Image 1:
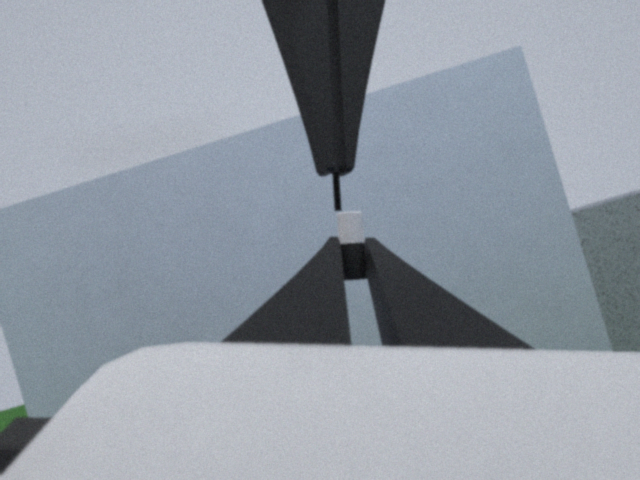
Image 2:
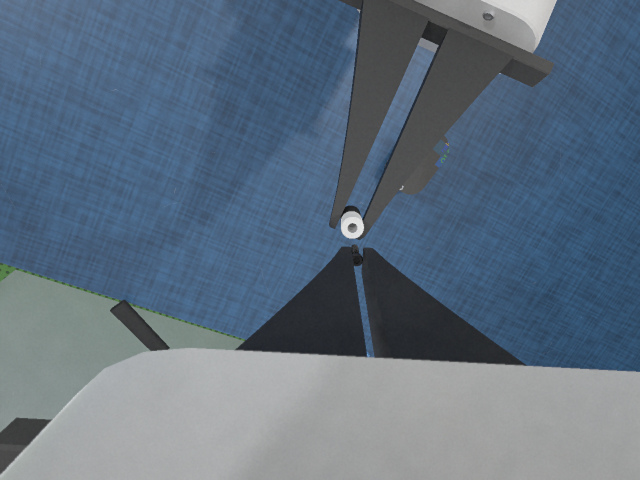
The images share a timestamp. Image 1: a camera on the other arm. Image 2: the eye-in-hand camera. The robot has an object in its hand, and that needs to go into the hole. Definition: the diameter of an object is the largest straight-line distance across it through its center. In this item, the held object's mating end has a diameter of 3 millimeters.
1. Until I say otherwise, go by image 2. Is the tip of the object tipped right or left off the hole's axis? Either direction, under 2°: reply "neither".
neither

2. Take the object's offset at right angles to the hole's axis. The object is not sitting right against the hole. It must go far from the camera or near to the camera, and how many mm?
Near to the camera, by 7.7 mm.

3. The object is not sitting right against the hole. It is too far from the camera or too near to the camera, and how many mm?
Too far from the camera, by 7.7 mm.

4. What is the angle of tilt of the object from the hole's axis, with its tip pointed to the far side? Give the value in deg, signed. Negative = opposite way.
0.0
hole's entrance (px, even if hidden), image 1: (349, 212)
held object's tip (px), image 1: (338, 210)
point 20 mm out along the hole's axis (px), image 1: (346, 158)
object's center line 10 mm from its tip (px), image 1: (336, 184)
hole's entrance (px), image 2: (352, 228)
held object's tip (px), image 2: (354, 247)
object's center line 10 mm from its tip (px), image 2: (355, 255)
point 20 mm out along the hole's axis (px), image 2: (354, 241)
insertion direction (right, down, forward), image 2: [0.03, -0.27, 0.96]
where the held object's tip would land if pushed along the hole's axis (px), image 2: (354, 246)
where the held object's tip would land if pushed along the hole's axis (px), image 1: (338, 215)
